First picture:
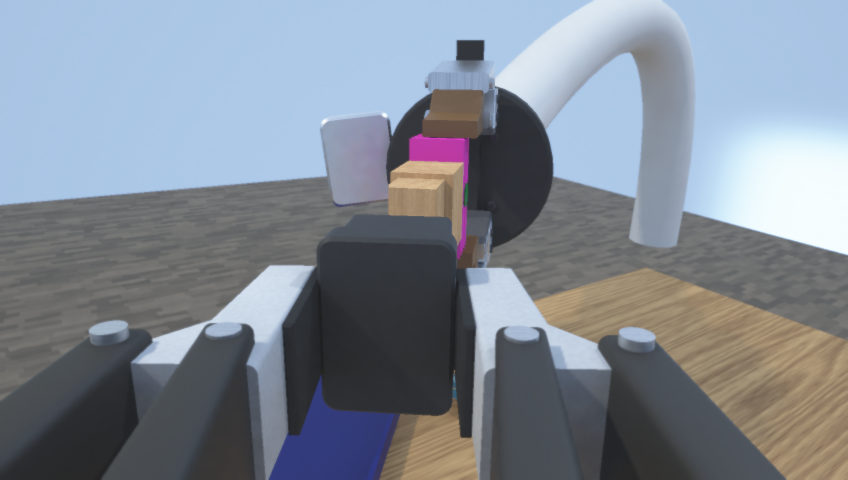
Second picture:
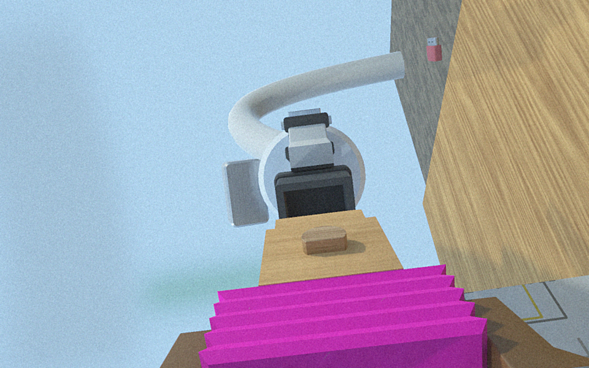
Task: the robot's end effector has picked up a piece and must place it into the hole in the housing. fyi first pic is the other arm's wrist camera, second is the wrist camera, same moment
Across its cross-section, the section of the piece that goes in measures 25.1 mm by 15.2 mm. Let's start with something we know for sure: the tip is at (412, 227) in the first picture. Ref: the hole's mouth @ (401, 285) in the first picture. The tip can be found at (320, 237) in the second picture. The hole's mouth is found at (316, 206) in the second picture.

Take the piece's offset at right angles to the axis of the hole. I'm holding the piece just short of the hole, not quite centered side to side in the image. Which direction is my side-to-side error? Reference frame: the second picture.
Leftward.
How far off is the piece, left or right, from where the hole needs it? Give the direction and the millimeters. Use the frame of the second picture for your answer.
0.6 mm left
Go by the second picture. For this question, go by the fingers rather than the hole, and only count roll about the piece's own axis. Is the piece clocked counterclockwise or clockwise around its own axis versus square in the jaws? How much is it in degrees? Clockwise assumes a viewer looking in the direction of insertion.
0°
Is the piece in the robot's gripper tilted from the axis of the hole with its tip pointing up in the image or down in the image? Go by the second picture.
up
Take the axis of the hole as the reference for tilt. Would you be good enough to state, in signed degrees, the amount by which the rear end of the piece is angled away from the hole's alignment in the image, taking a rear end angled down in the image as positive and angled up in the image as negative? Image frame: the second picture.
+6°
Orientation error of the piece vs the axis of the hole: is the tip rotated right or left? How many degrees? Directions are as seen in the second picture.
left, 1°
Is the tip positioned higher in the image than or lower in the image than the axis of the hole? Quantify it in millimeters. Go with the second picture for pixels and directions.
higher, 2.6 mm
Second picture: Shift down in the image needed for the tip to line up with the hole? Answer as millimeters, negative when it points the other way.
2.6
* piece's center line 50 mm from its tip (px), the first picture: (437, 196)
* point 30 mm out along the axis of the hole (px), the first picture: (414, 247)
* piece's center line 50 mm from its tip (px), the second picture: (339, 341)
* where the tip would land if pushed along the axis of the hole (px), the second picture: (315, 200)
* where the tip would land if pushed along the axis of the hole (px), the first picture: (389, 283)
